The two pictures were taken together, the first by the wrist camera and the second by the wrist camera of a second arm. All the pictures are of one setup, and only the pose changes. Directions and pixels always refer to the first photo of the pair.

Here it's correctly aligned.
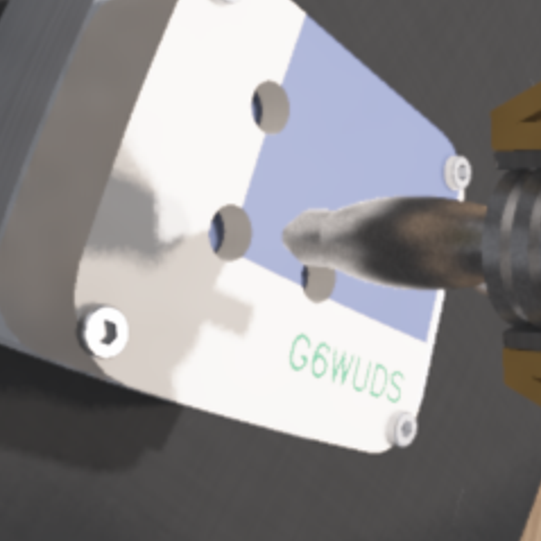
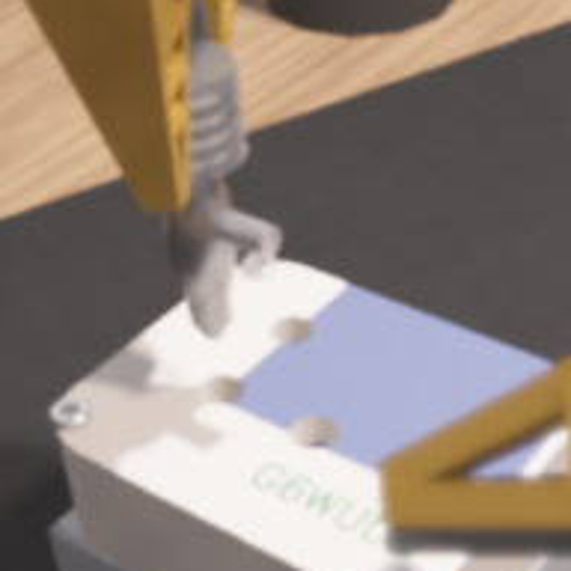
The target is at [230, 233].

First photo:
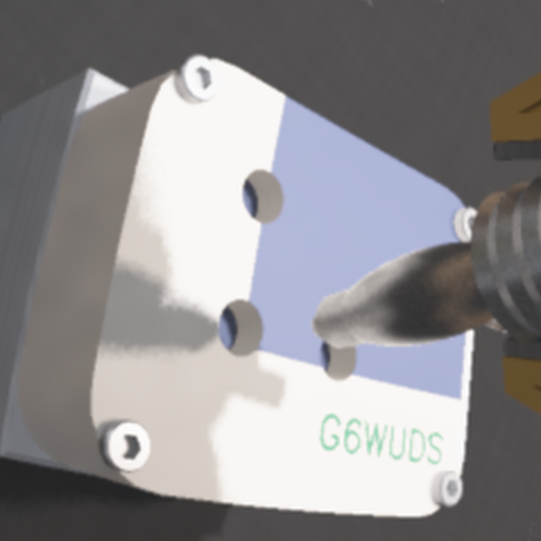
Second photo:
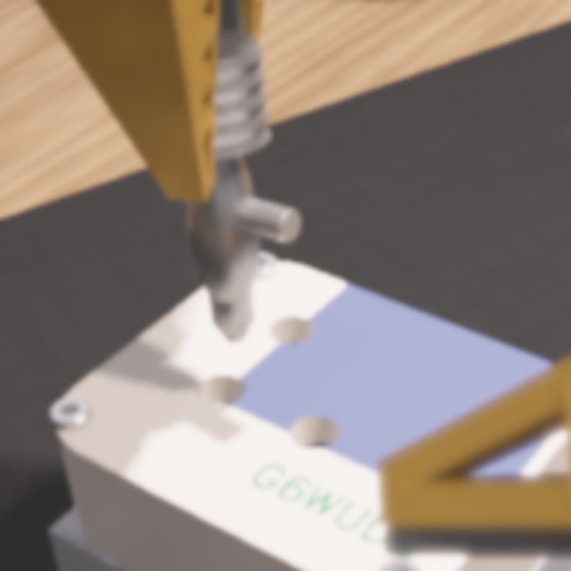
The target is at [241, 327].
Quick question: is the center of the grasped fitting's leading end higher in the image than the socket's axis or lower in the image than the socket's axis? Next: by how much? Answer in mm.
lower, 0.1 mm
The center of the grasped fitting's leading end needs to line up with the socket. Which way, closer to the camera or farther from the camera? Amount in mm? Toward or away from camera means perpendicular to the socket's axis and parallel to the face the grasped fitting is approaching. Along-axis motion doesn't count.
closer, 4.1 mm
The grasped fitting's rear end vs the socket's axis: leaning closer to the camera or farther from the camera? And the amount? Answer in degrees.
closer, 4 degrees

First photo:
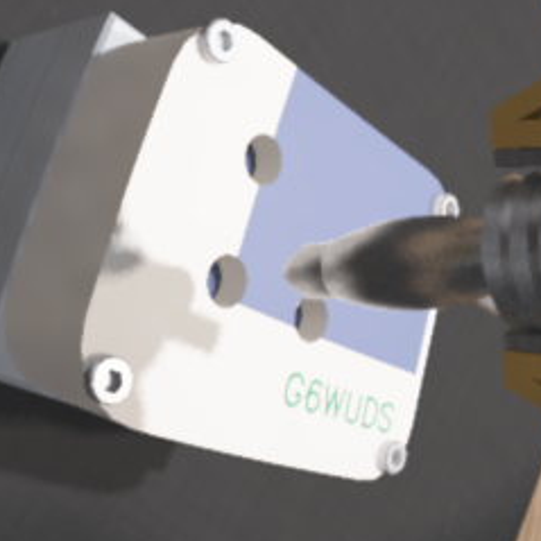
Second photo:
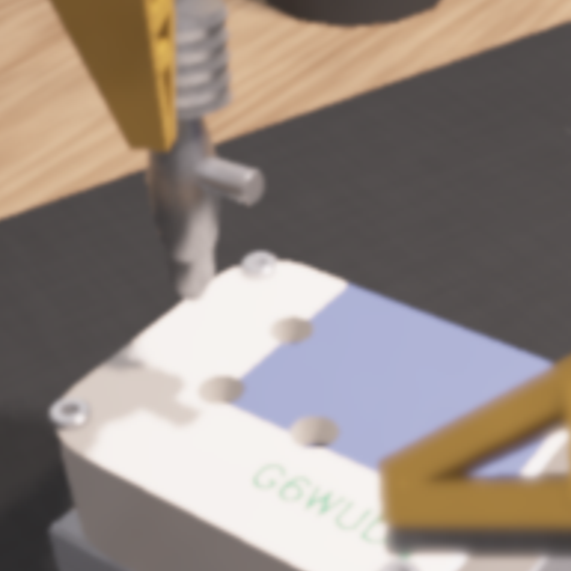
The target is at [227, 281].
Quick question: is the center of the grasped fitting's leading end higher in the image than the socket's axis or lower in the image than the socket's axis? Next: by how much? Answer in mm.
higher, 2.2 mm
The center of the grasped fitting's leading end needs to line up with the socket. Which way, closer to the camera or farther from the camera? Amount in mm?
farther, 4.1 mm

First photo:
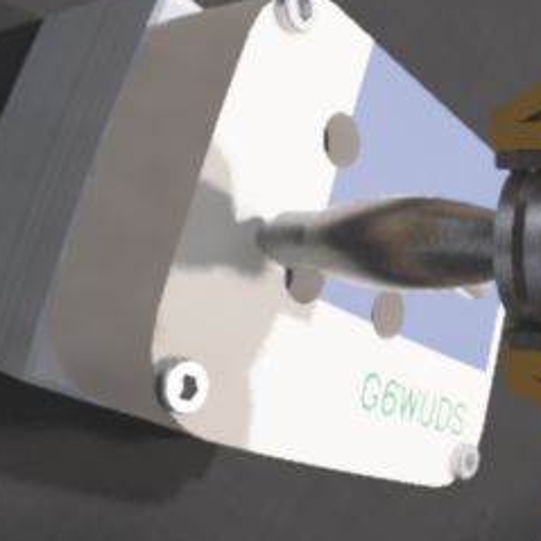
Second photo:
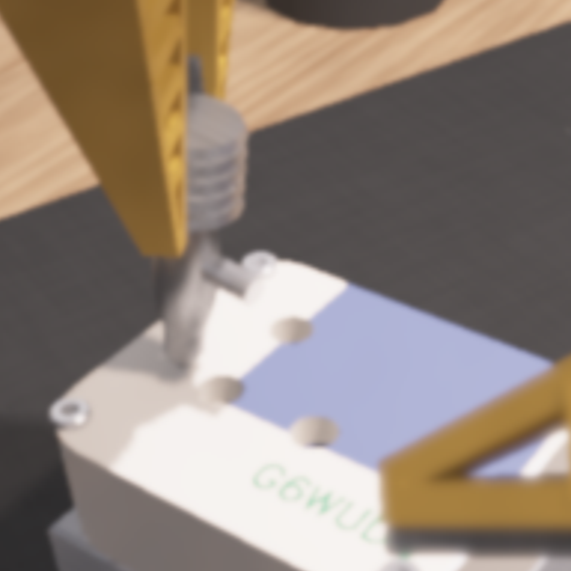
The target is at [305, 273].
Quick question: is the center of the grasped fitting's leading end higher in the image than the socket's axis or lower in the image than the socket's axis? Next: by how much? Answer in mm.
higher, 4.2 mm
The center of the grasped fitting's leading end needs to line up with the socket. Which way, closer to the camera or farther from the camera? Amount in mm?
farther, 8.8 mm
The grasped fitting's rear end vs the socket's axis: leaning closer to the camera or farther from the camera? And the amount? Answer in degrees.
farther, 8 degrees

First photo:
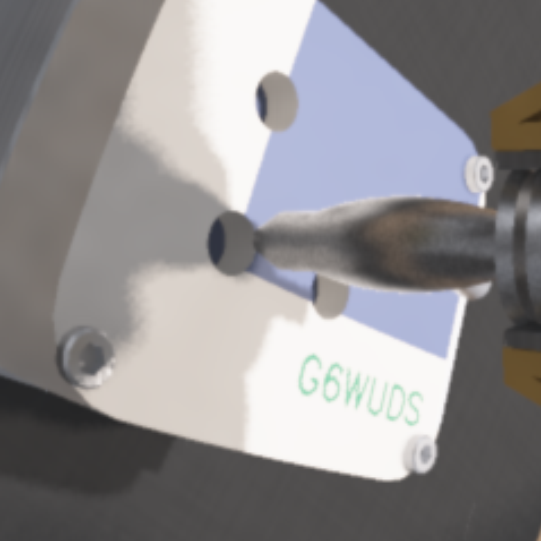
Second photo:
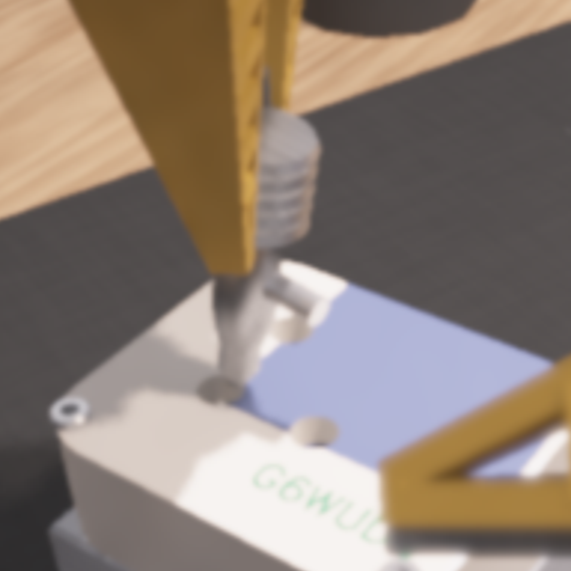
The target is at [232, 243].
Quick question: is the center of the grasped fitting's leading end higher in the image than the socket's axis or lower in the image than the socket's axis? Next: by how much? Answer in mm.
higher, 0.6 mm
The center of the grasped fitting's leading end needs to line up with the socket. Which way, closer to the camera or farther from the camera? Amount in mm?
closer, 2.9 mm
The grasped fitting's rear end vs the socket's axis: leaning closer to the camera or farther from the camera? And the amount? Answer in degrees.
farther, 10 degrees

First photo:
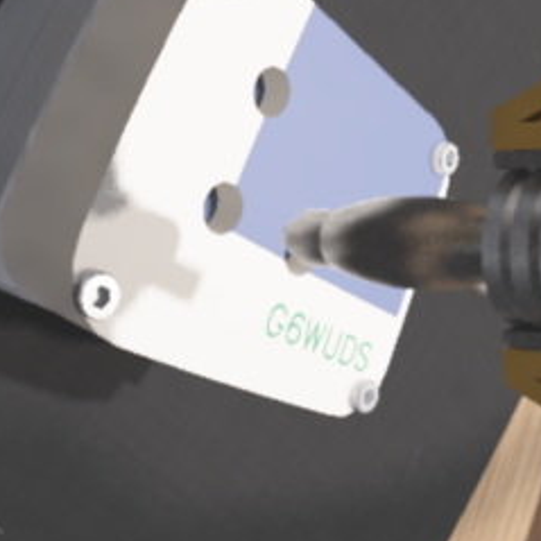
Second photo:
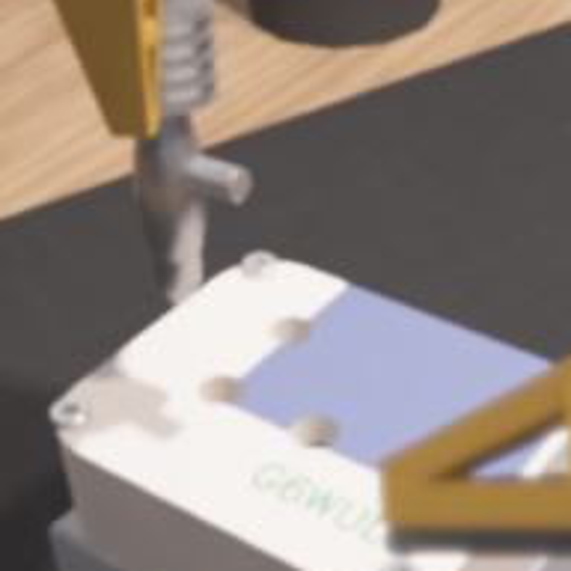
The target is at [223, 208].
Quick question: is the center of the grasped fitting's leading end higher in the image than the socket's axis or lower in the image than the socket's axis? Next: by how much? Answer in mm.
lower, 1.6 mm
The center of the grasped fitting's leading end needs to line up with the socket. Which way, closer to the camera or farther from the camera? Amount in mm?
farther, 4.4 mm
